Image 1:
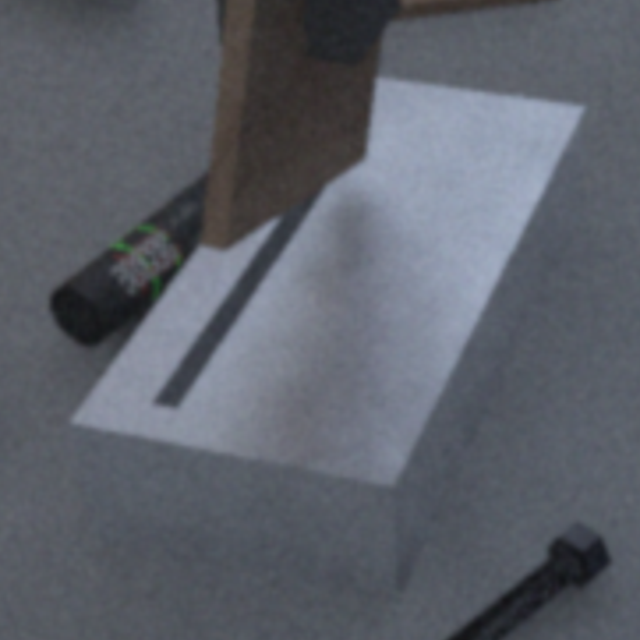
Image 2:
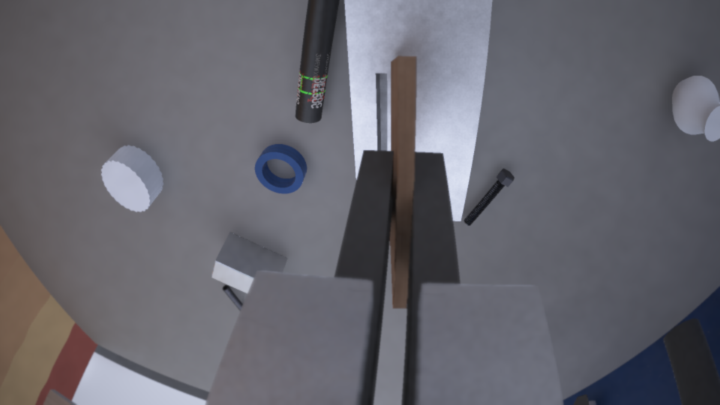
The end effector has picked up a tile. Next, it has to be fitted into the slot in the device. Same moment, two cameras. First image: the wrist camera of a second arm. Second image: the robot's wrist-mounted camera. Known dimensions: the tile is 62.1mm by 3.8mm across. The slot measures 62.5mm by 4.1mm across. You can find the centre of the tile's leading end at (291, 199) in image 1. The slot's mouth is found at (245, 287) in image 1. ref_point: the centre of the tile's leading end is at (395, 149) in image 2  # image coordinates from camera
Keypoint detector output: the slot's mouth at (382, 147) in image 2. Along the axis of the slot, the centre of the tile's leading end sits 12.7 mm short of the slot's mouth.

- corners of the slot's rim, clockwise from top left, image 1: (303, 183), (326, 187), (177, 408), (151, 403)
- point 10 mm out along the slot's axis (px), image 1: (240, 232)
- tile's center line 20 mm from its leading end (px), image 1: (307, 71)
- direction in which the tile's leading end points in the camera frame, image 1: [-0.15, 0.91, 0.39]
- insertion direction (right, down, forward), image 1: [0.02, 0.77, 0.63]
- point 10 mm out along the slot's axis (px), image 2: (380, 161)
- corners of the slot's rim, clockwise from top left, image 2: (375, 73), (387, 73), (387, 206), (378, 206)
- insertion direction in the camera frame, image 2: [0.12, -0.65, 0.75]
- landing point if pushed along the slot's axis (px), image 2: (396, 132)
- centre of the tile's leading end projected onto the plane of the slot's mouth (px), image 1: (296, 268)
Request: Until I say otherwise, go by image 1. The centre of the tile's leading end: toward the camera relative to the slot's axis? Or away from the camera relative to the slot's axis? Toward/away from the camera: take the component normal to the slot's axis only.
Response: away
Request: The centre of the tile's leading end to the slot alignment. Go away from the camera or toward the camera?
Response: toward
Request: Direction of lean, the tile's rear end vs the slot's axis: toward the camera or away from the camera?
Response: away
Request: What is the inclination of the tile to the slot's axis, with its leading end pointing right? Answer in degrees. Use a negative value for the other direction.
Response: -11.1
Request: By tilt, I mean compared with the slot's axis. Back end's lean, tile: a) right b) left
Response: a
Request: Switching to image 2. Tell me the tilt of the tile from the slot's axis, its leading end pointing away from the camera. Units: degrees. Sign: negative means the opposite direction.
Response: 18.5
